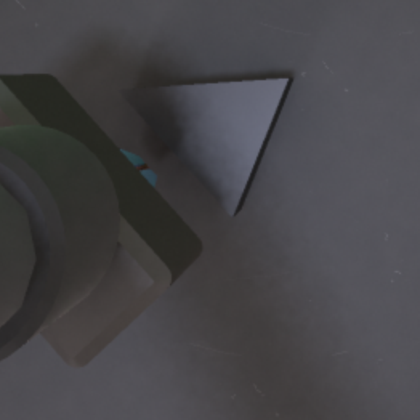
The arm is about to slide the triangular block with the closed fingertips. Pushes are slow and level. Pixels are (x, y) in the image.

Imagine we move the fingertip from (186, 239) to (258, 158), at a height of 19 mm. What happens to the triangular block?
It slides, and turns counterclockwise by about 35° (seen from above).
